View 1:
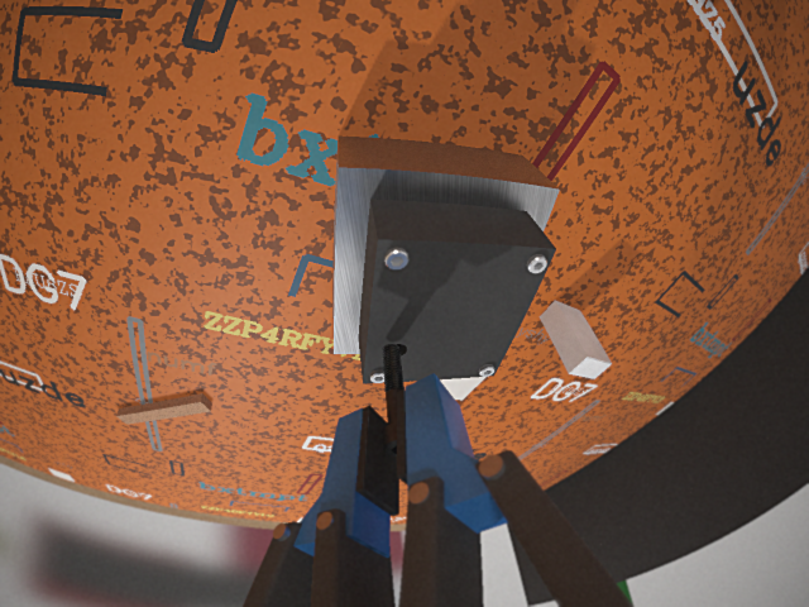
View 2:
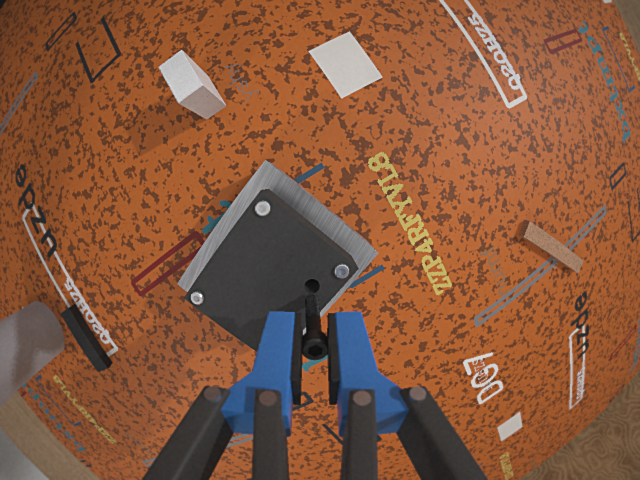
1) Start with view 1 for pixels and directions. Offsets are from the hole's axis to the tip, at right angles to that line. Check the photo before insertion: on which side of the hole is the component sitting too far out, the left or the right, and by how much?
The left, 2.1 mm

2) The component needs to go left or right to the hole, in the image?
Right

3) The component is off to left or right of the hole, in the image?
Left

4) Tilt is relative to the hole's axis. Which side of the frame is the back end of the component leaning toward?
Left

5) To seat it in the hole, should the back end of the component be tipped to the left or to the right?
right

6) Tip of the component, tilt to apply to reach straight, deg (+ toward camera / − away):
4°

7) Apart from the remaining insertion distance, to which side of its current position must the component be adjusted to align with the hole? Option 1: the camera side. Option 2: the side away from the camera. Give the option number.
2

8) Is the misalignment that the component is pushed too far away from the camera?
No
